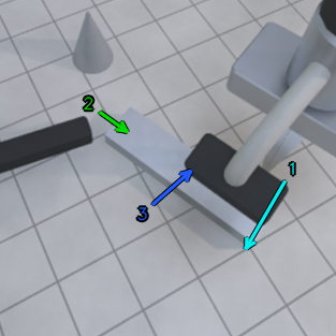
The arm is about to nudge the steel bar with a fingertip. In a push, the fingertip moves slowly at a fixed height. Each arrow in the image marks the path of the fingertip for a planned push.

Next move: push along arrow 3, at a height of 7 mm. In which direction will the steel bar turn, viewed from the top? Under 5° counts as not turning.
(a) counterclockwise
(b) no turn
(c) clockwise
b
